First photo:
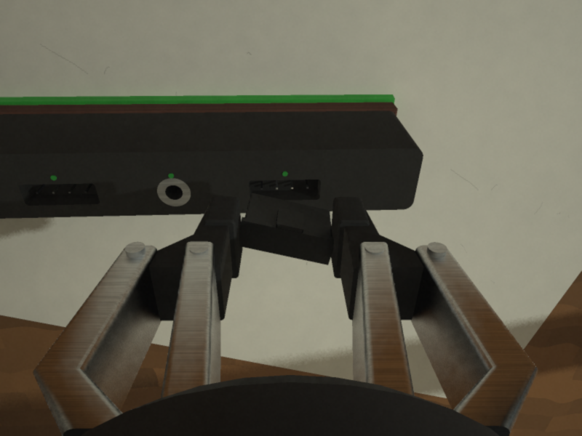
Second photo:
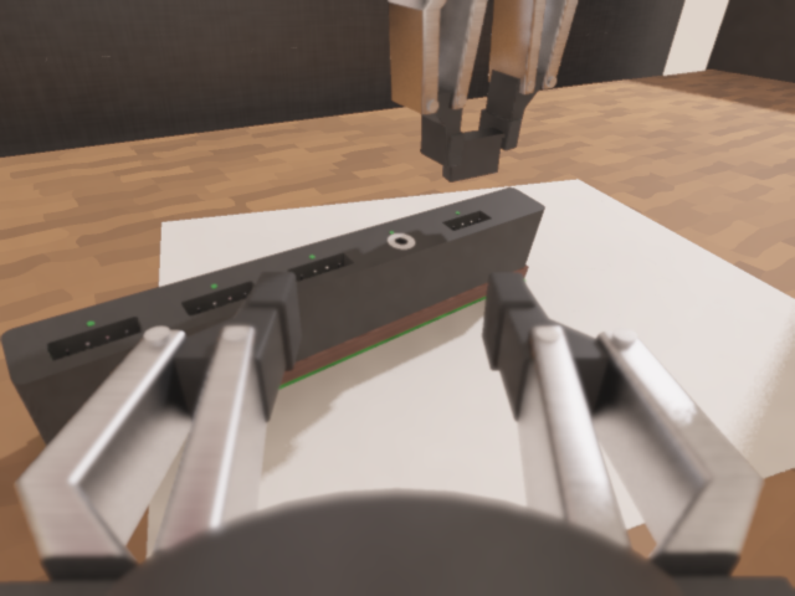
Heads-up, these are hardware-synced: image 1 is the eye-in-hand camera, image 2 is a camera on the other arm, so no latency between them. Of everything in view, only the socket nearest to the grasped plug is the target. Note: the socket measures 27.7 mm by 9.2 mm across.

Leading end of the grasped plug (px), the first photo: (288, 212)
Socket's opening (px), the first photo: (284, 190)
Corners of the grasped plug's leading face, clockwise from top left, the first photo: (251, 192), (330, 210), (323, 231), (246, 214)
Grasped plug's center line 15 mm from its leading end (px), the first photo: (286, 235)
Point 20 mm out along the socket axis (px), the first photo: (287, 219)
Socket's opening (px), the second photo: (467, 220)
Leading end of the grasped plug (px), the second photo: (470, 174)
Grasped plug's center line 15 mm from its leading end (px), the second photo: (472, 144)
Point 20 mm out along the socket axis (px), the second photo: (476, 184)
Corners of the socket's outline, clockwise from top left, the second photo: (441, 222), (480, 210), (492, 218), (453, 231)
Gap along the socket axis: 23 mm
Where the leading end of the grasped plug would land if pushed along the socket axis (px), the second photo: (460, 215)
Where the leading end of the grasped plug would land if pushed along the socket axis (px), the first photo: (285, 178)
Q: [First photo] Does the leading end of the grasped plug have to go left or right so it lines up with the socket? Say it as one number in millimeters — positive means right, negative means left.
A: 0
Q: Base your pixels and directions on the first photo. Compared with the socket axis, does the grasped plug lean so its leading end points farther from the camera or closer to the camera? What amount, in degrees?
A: Farther, 6°
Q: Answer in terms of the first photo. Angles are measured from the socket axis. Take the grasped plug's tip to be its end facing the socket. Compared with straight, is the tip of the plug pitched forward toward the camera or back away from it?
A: The tip is pitched back away from the camera.
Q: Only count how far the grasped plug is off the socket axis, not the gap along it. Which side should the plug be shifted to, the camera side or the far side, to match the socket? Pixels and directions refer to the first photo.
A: The far side, 5 mm.
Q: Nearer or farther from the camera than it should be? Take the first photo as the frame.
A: nearer
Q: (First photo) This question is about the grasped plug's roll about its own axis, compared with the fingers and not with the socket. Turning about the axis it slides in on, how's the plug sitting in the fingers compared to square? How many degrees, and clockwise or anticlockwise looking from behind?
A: 13 degrees clockwise
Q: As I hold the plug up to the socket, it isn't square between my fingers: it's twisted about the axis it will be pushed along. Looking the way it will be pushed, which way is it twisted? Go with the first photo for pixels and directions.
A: Clockwise
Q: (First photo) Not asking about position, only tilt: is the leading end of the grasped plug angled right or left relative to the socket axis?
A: Right
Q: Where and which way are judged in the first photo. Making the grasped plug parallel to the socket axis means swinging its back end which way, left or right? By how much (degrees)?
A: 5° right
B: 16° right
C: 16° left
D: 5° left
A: A
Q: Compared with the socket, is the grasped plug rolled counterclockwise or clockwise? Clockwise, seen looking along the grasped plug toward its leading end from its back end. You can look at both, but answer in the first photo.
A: Clockwise
